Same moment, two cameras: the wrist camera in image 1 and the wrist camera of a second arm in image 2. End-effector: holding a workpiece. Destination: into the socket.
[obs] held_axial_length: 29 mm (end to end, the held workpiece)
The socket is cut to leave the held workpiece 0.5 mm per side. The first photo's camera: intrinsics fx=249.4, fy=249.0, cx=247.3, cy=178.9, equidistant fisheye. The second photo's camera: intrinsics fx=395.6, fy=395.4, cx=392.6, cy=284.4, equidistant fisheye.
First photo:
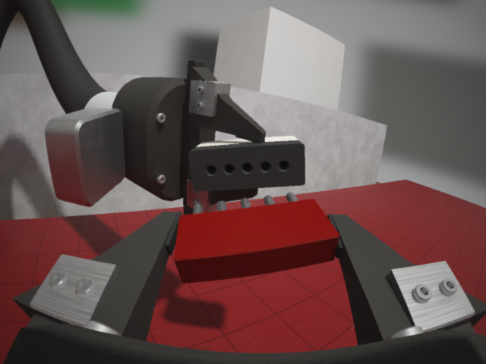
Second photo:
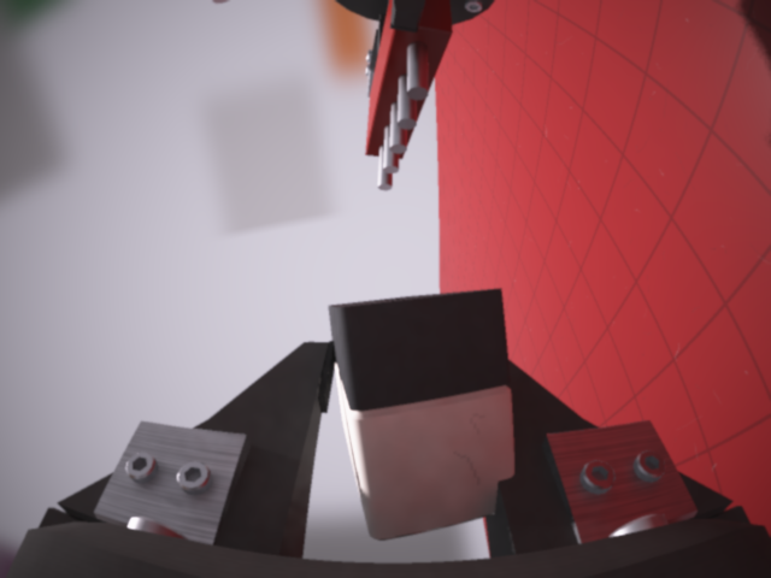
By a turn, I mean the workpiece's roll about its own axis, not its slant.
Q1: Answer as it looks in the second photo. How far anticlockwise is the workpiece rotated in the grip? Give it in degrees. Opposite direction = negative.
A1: -3.4
